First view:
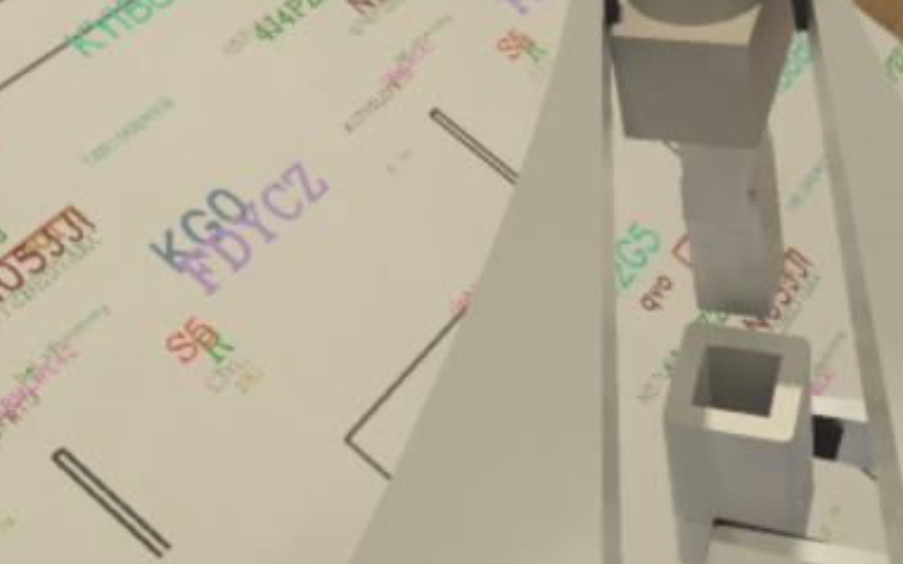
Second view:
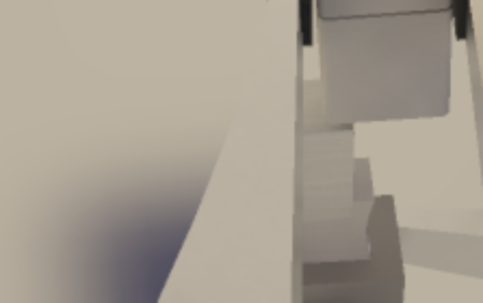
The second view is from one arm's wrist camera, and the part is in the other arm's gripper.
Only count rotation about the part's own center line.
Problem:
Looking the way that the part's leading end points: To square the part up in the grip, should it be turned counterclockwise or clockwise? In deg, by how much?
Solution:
Counterclockwise, 16 degrees
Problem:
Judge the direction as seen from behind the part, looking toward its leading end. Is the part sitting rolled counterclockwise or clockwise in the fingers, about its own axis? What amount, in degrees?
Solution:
Clockwise, 16 degrees
